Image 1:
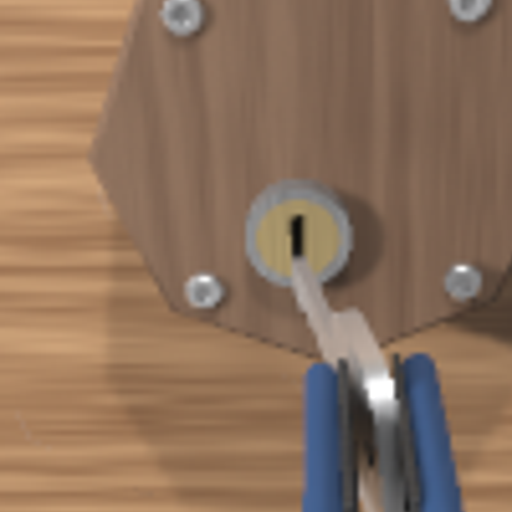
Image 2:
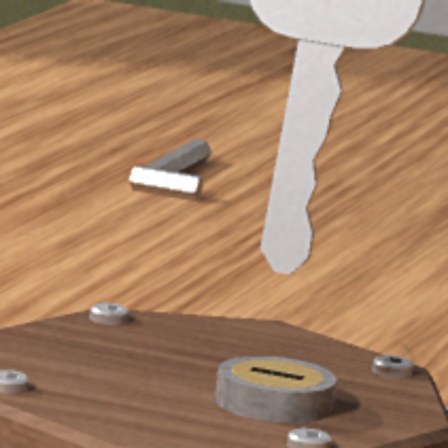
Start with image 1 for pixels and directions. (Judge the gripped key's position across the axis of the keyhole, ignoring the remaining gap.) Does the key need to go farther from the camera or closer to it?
Farther from the camera, by 0.9 mm.
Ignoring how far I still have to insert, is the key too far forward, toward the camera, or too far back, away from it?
It's too far forward.
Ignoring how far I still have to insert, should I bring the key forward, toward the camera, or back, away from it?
I should bring it back.
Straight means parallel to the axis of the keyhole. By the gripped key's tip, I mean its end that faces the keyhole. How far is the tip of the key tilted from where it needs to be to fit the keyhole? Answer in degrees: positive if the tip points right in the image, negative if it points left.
-11.4°
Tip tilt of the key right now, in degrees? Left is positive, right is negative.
+11.4°
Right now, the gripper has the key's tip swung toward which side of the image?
Left
